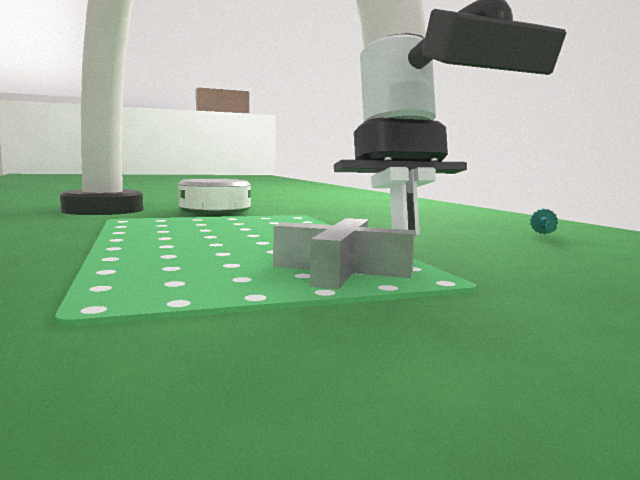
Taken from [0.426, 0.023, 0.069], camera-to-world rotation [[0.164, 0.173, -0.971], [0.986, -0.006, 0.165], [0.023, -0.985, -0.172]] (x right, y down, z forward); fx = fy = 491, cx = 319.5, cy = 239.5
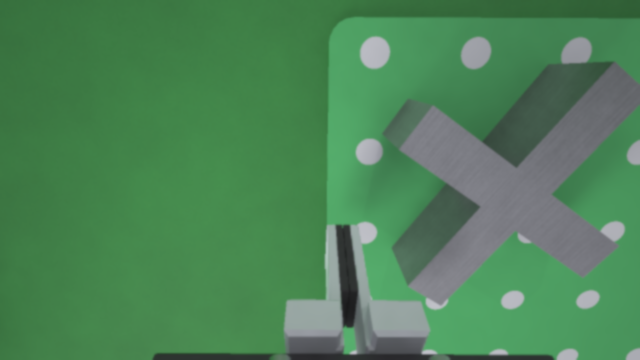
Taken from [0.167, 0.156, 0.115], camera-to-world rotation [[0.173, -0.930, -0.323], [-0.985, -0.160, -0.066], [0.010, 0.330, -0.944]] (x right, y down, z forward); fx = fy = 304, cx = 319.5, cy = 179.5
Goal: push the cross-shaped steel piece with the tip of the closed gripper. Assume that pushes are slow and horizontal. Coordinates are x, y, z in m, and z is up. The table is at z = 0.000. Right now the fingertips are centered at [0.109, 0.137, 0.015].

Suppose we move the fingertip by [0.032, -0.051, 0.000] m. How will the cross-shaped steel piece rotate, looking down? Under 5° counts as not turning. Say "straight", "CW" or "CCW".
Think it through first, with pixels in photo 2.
The push goes from [341, 242] to [500, 184].
In photo 2, it goes mostly right.
The center of mass is at [493, 186]. Projected to the push's height, it's at [497, 188].
The push's line passes through the center of mass.
Pushing right, through the center of mass, slides it with almost no turn.
Answer: straight

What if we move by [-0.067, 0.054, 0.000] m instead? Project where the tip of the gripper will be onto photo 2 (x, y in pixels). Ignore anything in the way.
[190, 356]

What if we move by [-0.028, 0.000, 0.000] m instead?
[327, 301]

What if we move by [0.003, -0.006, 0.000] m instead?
[357, 238]

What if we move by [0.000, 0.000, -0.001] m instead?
[340, 240]

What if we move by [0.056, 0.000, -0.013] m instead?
[369, 87]
